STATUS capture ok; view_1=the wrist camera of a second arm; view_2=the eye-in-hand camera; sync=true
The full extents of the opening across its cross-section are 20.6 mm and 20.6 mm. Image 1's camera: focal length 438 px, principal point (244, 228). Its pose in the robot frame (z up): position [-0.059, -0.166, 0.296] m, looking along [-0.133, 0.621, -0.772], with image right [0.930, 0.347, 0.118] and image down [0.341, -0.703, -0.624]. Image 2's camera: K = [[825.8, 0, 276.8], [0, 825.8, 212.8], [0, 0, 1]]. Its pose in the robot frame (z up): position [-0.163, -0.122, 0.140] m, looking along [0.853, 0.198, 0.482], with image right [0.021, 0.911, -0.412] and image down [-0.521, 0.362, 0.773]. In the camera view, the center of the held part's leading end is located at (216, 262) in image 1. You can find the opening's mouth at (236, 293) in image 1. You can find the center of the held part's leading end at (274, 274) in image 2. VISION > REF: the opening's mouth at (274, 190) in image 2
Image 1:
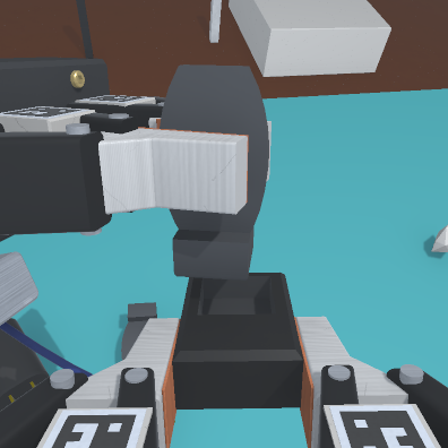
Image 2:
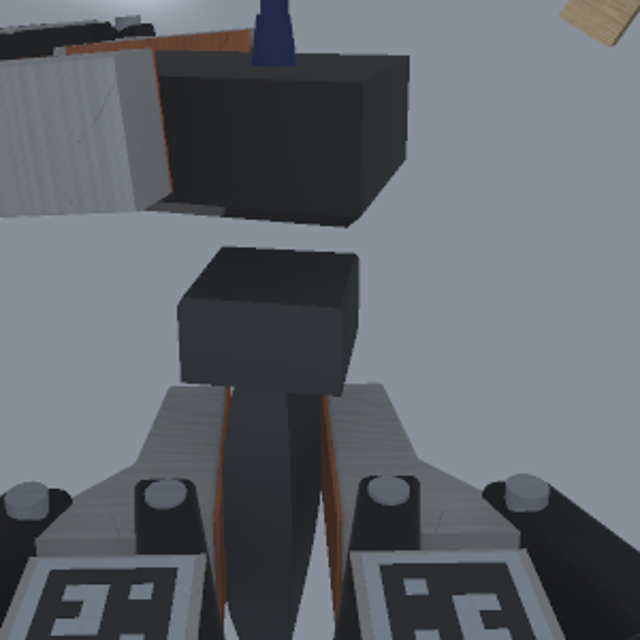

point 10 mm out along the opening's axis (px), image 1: (236, 262)
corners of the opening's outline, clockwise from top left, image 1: (202, 276), (270, 275), (276, 314), (197, 314)
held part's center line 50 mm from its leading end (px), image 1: (214, 72)
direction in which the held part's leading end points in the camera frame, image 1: [-0.02, 0.92, 0.39]
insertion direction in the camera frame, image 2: [-0.01, -0.96, -0.28]
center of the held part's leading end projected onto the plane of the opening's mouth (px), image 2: (274, 203)
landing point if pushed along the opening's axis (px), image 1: (217, 290)
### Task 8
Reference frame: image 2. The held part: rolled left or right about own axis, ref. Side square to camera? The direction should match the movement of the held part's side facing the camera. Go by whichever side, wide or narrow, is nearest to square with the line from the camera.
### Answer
left
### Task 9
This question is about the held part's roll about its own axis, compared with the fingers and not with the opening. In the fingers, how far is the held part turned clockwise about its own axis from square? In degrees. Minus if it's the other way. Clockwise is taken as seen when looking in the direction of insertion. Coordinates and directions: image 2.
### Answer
-11.7
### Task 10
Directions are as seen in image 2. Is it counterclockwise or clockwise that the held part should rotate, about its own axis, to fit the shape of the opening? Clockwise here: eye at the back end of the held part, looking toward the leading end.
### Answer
counterclockwise
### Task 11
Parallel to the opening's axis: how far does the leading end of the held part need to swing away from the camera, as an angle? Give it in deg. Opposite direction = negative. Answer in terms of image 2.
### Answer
0.9
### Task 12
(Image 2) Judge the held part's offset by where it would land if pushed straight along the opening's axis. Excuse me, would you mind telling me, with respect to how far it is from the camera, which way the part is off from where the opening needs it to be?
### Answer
Too near the camera
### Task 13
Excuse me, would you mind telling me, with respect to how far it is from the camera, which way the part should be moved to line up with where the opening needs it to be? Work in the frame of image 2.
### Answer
Farther from the camera
